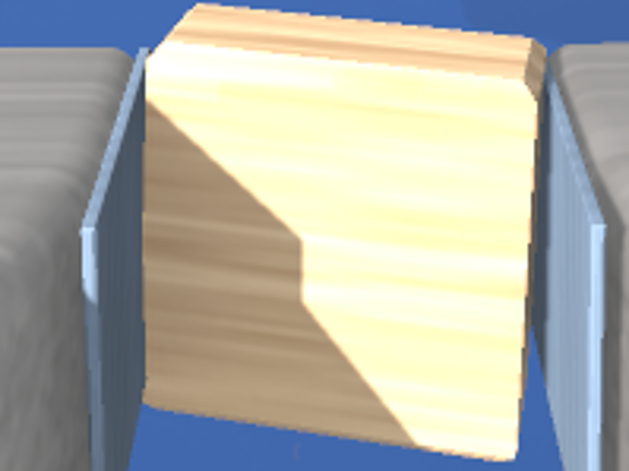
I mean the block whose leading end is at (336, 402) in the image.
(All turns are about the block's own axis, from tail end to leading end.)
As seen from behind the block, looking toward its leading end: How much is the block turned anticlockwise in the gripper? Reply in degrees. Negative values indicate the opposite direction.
-11
